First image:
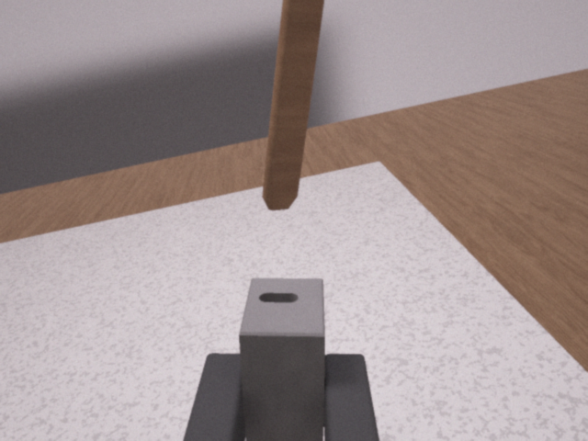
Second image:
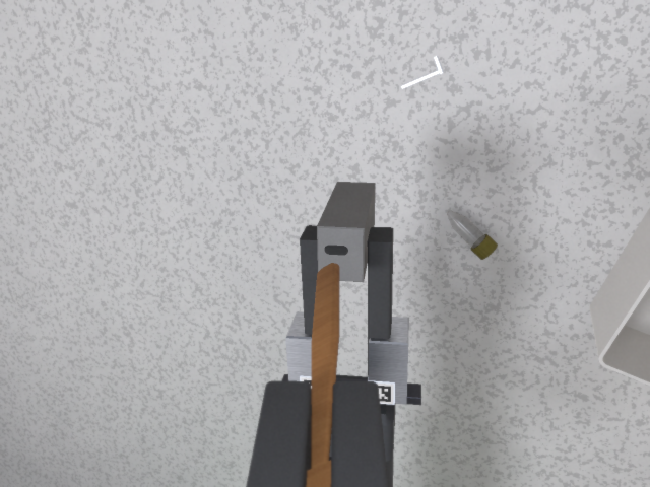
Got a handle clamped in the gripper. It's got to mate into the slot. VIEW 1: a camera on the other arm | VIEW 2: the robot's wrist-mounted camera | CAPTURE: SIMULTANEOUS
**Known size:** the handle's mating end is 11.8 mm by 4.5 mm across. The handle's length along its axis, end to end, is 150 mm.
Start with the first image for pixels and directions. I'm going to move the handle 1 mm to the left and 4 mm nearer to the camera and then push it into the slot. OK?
No. Tilt the handle's rear end 8 degrees to the left, pivoting on its leading end. Turn it 31 degrees clockwise, as seen from its rear end. Then make that move, and push it straight in.

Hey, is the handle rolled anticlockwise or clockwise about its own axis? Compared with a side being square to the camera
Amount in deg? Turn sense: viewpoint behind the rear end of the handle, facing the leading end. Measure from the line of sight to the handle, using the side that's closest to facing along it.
30 degrees anticlockwise

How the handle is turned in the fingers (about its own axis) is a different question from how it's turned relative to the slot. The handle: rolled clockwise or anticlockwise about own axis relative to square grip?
Anticlockwise

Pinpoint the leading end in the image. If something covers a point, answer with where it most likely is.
x=278, y=208

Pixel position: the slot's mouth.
x=278, y=297

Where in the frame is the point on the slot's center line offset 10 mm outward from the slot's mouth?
x=277, y=270

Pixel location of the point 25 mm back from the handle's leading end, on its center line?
x=288, y=128

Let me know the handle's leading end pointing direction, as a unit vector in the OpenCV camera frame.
[-0.12, 0.91, 0.41]

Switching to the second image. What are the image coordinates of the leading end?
x=328, y=267

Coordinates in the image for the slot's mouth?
x=336, y=250

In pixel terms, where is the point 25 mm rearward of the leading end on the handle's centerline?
x=327, y=292

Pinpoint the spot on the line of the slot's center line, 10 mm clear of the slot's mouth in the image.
x=333, y=258

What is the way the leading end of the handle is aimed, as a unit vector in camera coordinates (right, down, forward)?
[0.03, -0.40, 0.91]

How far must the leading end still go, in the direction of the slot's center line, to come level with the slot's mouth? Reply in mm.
30 mm

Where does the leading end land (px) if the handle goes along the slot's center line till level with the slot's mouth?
x=336, y=242

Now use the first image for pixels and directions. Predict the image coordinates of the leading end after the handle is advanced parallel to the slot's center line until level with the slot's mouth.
x=280, y=290
